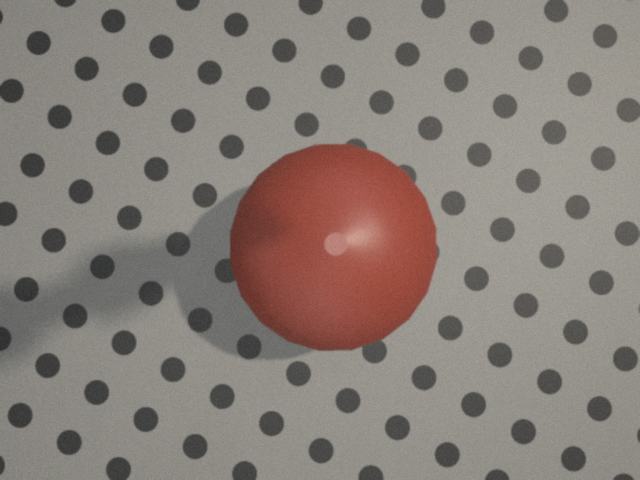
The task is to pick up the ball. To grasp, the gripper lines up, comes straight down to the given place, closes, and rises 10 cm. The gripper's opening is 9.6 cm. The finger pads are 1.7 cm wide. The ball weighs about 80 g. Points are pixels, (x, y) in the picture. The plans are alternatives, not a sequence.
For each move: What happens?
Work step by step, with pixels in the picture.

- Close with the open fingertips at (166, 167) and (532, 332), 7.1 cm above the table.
Way in: clear.
Between the pads: nothing. They close 0.8 cm short of it.
Answer: The fingers miss it, and close on air.

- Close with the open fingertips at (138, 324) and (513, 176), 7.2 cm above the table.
Way in: clear.
Between the pads: nothing. They close 0.9 cm short of it.
Answer: The fingers miss it, and close on air.

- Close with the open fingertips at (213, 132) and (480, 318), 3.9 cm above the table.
Way in: clear.
The fingers overlap it by 2.4 cm from their tips.
Width at the pads: 5.9 cm
Once gripped, the pads press on it about 10° from head-on.
Weight: about 80 g
Center of mass: (333, 246), 0.7 cm horizontally from the middle of where it's gripped
The pads can hold that.
Answer: It's held firmly, and lifts cleanly.

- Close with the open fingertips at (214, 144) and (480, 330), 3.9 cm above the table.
Way in: clear.
The fingers overlap it by 2.4 cm from their tips.
Width at the pads: 6.0 cm
Once gripped, the pads press on it about 10° from head-on.
Weight: about 80 g
Center of mass: (333, 246), 0.4 cm horizontally from the middle of where it's gripped
The pads can hold that.
Answer: It's held firmly, and lifts cleanly.

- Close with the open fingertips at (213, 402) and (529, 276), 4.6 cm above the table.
Way in: clear.
The fingers overlap it by 1.0 cm from their tips.
They meet a corner or a slope.
That's too steep for friction to hold.
Answer: It slips out as the fingers close.

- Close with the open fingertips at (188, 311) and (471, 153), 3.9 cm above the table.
Way in: clear.
The fingers overlap it by 2.4 cm from their tips.
Width at the pads: 6.0 cm
Once gripped, the pads press on it about 10° from head-on.
Weight: about 80 g
Center of mass: (333, 246), 0.4 cm horizontally from the middle of where it's gripped
The pads can hold that.
Answer: It's held firmly, and lifts cleanly.
